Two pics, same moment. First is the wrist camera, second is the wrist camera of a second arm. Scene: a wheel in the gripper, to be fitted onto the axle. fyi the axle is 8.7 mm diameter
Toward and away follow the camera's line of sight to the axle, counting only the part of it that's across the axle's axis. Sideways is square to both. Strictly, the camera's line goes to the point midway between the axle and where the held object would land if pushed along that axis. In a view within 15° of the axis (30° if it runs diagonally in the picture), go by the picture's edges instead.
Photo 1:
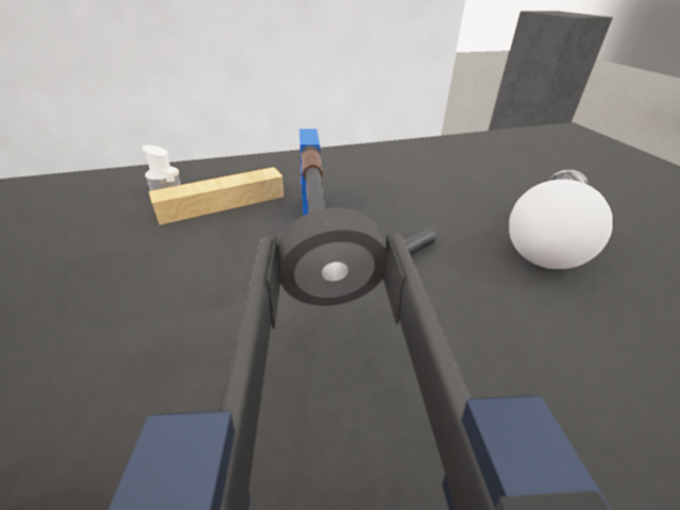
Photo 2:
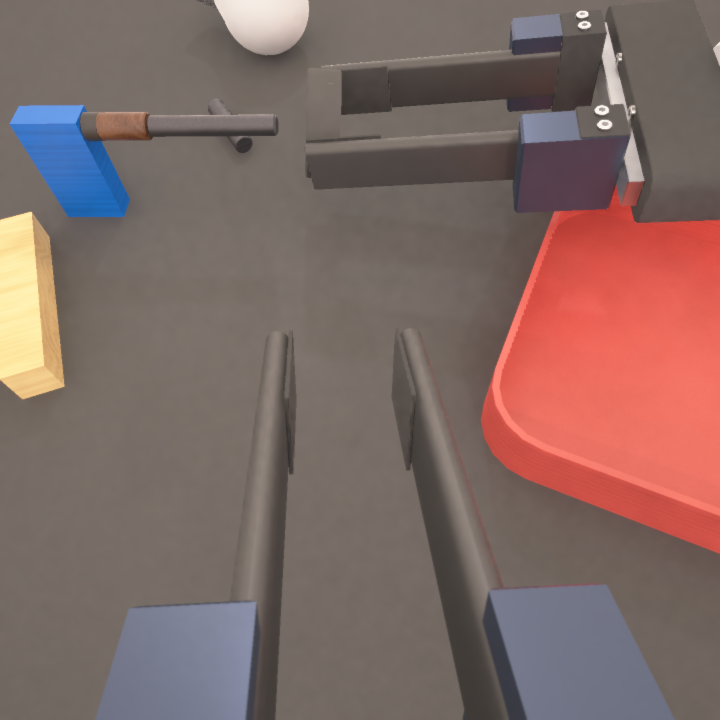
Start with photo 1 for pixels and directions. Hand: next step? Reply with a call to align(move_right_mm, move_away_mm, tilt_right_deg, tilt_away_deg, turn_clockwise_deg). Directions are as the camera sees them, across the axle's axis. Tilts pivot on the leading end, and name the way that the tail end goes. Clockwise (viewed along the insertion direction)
align(-3.2, -2.6, -3, -8, 0)
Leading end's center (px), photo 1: (329, 248)
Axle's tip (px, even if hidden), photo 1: (319, 228)
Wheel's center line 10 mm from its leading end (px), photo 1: (333, 264)
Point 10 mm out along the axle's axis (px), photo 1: (321, 241)
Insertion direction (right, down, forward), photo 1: [-0.11, -0.61, 0.78]
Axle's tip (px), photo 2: (277, 125)
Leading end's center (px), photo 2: (306, 124)
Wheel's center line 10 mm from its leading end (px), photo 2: (328, 125)
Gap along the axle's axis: 12.2 mm
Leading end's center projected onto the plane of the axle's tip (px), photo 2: (278, 124)
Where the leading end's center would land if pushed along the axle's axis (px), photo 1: (327, 232)
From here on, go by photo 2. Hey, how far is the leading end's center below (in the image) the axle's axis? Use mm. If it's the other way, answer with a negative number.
-0.3
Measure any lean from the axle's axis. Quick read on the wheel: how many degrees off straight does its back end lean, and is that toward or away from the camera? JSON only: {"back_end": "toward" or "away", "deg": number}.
{"back_end": "away", "deg": 7}
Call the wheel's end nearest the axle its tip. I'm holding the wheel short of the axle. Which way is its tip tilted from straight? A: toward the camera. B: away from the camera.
A
